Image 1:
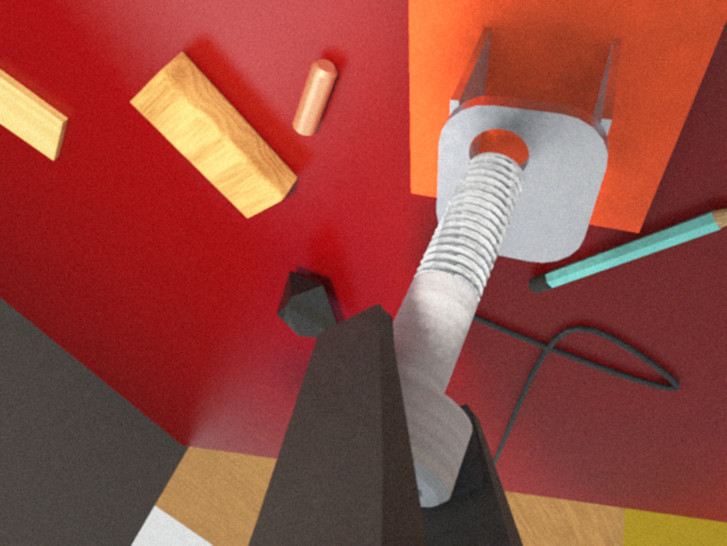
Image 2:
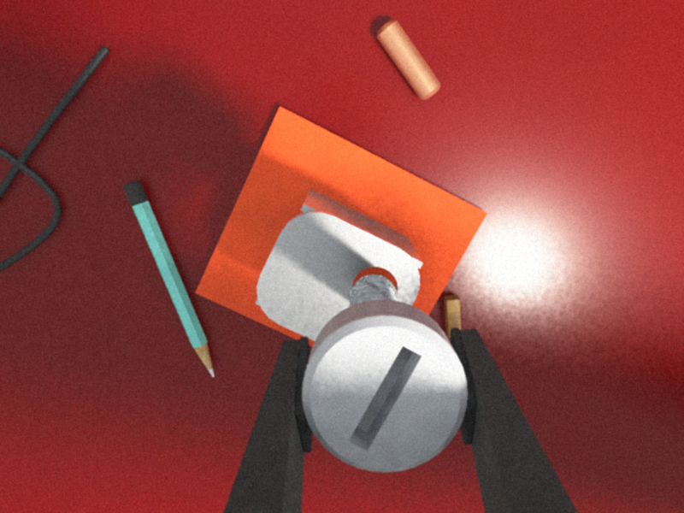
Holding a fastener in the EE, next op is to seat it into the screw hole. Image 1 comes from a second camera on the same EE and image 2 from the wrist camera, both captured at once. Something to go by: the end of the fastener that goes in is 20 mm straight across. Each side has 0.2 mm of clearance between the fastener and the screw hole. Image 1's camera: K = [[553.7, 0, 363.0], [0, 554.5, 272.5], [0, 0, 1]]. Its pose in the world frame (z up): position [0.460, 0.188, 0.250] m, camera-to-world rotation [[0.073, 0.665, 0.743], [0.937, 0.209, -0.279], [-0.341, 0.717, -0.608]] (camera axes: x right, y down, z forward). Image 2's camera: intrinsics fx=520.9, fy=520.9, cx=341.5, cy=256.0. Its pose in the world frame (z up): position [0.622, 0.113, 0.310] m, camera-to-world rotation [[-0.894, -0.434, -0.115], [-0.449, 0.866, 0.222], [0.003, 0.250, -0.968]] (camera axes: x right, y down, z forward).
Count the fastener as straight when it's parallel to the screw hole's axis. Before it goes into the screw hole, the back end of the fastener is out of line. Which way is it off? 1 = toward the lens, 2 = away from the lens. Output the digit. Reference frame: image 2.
1
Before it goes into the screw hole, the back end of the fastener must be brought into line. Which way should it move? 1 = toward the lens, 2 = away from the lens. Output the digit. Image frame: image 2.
2
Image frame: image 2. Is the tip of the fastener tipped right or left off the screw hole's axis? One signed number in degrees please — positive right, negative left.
1
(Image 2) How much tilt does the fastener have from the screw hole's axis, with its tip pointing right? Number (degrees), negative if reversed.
1
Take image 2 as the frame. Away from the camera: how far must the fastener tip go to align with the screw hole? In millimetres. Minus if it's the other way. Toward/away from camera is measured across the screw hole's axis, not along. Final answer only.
0
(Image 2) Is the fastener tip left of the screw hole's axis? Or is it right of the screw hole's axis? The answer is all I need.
Left
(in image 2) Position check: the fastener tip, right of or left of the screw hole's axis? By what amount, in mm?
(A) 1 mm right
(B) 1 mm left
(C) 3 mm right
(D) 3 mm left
B
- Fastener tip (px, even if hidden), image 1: (495, 174)
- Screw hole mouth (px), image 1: (498, 154)
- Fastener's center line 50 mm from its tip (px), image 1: (445, 290)
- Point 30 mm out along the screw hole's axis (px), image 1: (479, 212)
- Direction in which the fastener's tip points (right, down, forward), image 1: [0.40, -0.75, 0.52]
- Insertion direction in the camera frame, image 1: [0.34, -0.72, 0.61]
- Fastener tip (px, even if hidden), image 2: (373, 296)
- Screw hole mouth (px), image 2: (374, 288)
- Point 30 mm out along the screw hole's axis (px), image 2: (380, 312)
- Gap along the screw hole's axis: 9 mm
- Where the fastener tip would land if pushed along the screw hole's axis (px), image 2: (372, 289)
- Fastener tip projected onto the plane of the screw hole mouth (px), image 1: (500, 157)
